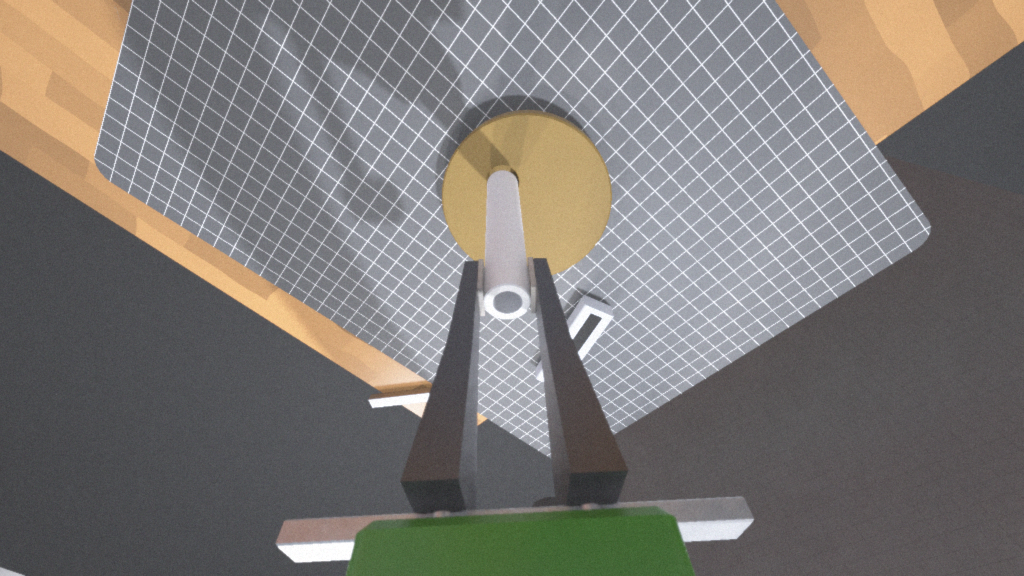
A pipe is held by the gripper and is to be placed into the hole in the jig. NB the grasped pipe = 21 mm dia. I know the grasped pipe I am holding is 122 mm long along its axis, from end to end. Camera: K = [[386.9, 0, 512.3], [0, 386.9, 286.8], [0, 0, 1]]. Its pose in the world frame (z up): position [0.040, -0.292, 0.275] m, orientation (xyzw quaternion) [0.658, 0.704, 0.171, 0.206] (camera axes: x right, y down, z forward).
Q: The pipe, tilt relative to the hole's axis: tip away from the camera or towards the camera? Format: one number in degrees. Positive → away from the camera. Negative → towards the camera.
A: -6

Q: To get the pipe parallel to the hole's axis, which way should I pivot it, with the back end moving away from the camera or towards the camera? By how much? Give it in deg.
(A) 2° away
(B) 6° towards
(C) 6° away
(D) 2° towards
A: B

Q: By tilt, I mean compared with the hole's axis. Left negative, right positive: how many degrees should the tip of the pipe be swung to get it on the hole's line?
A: 8°
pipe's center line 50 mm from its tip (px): (504, 221)
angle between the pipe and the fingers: 0°

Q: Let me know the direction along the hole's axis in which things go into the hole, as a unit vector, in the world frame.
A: [0.00, 0.00, -1.00]
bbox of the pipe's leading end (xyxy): [487, 170, 517, 199]
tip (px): (502, 185)

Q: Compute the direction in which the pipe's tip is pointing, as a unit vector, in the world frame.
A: [-0.14, -0.11, -0.98]
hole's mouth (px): (502, 181)
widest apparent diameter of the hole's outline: 33 px
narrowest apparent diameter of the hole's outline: 31 px

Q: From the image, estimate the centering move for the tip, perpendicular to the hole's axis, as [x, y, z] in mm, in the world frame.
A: [1.7, -1.0, 0.0]
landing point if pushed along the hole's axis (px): (504, 179)

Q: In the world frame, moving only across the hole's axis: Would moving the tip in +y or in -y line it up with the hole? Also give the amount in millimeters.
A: -y, 1 mm
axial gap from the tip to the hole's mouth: 14 mm
